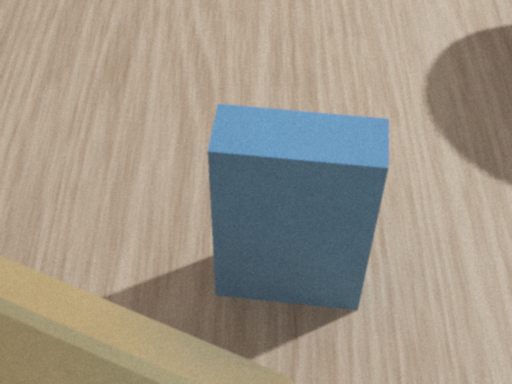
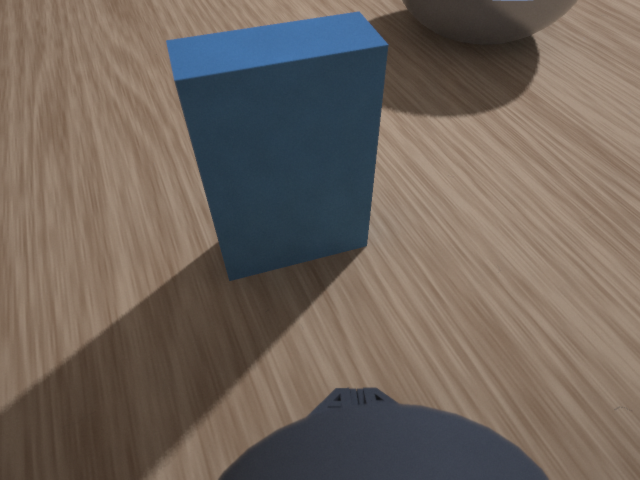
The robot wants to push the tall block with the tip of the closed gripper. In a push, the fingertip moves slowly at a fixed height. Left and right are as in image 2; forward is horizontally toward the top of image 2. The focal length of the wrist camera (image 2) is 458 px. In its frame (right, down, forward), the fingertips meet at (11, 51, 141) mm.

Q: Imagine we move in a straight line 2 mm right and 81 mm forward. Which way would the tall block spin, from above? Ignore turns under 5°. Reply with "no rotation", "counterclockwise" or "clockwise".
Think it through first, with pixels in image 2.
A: The push goes from (356, 404) to (351, 214).
In image 2, it goes mostly up.
The center of mass is at (286, 163). Projected to the push's height, it's at (291, 231).
The push's line passes right of the center of mass.
Pushing up, right of the center of mass, turns it counterclockwise.
Answer: counterclockwise

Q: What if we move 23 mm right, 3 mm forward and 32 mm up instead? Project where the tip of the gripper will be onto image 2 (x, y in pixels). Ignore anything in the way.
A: (448, 345)
